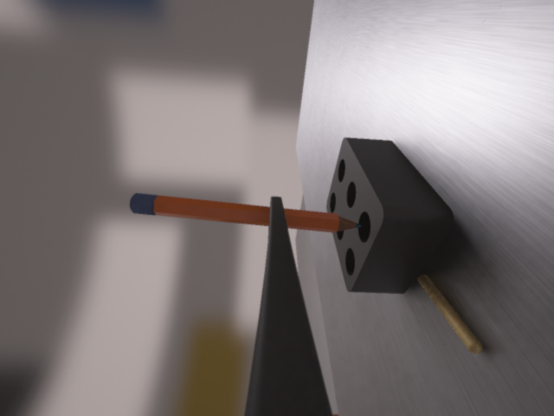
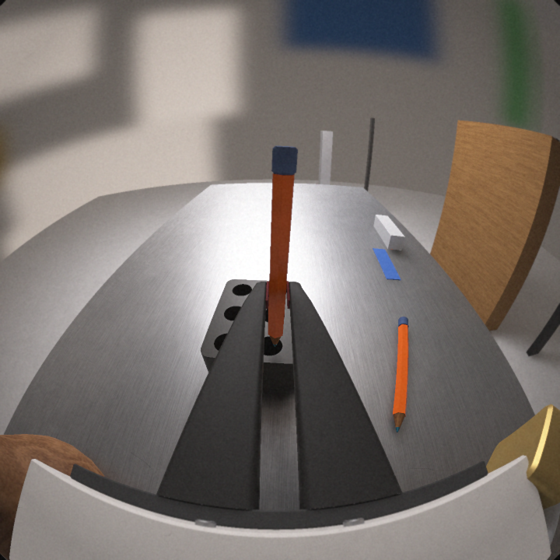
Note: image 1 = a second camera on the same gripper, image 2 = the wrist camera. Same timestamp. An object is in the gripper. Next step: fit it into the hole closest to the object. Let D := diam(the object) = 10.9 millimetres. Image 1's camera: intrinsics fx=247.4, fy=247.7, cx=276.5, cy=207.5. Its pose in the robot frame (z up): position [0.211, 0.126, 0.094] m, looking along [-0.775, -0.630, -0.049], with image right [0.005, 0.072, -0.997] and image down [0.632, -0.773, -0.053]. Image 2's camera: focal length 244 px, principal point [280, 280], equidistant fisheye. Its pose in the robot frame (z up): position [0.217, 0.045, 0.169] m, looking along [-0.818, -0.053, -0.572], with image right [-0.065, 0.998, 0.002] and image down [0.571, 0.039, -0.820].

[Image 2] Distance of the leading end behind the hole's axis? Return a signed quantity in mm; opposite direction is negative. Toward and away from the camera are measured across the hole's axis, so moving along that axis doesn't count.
-4.0

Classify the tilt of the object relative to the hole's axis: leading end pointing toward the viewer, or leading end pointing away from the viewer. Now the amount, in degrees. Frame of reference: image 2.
1° toward

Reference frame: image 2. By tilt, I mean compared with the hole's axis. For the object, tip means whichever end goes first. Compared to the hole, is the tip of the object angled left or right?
Left.

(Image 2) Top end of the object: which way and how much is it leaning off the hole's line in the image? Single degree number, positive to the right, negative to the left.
3°
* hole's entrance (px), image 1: [363, 227]
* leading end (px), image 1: [360, 225]
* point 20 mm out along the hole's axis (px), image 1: [329, 225]
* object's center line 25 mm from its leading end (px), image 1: [316, 221]
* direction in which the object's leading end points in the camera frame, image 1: [0.99, 0.10, 0.06]
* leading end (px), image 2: [274, 346]
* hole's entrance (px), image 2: [269, 345]
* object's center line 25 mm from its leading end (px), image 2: [276, 319]
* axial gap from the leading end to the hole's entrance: 4.1 mm
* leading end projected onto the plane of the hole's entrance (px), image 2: [275, 349]
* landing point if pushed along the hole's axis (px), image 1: [367, 226]
